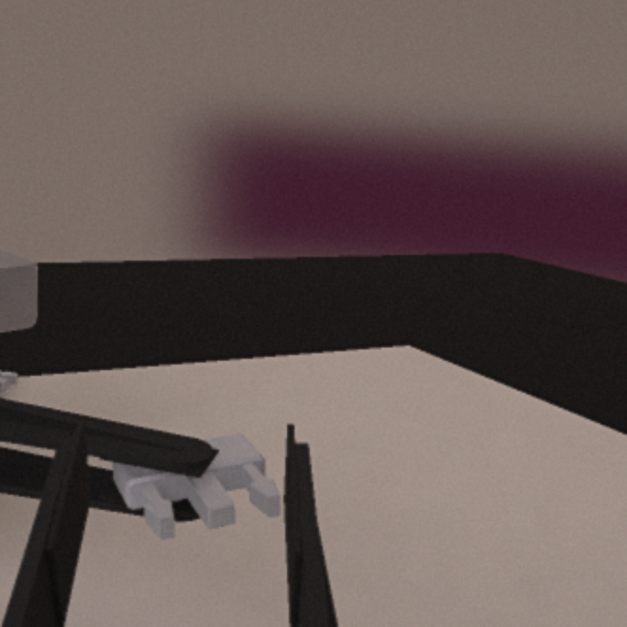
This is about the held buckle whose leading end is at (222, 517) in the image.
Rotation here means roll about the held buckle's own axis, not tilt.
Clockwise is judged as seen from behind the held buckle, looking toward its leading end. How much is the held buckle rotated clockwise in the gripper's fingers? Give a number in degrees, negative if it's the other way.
+5
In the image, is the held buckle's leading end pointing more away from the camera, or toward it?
toward
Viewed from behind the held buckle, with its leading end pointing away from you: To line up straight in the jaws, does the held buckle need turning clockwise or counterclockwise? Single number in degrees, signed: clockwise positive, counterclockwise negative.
-5
